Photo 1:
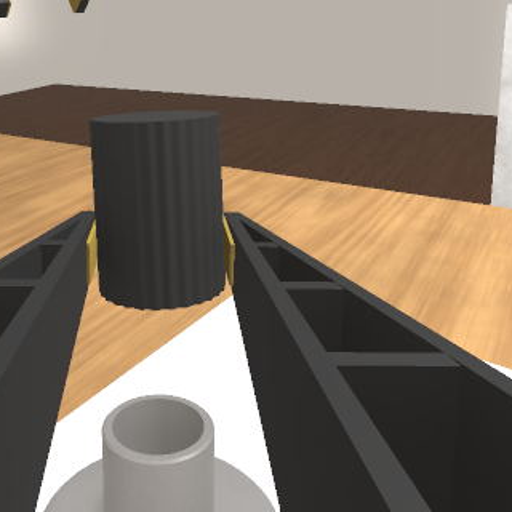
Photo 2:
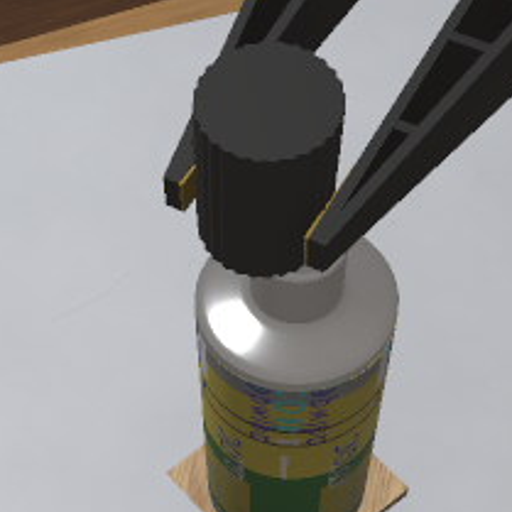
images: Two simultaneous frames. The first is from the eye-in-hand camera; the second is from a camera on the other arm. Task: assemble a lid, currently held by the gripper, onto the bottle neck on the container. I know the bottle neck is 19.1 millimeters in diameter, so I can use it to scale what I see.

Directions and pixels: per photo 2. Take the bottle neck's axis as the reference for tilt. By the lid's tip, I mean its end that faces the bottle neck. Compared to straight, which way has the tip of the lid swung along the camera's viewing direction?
Away from the camera
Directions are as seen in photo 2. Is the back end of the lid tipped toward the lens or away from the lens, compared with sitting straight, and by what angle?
Toward the lens, 2.5°
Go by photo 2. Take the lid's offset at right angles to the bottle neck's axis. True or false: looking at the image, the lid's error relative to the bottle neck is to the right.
False
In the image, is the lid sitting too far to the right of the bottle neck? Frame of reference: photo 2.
No
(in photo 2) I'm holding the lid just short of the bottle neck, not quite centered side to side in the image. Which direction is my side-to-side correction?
Rightward.
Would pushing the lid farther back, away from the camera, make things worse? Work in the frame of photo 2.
No
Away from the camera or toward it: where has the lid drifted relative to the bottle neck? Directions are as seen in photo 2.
Toward it
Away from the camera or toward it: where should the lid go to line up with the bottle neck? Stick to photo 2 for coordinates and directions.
Away from it
